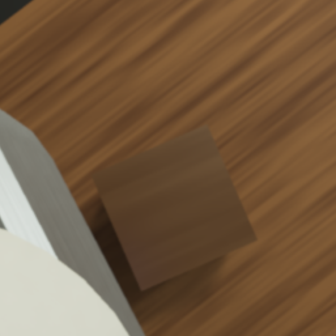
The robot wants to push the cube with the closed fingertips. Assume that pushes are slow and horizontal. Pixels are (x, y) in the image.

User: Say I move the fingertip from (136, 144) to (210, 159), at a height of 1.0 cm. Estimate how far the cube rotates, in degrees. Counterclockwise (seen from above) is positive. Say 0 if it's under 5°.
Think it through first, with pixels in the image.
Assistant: In the image, it goes mostly right.
The center of mass is at (174, 209).
The push's line passes above the center of mass.
Pushing right, above the center of mass, turns it clockwise.
Answer: -25
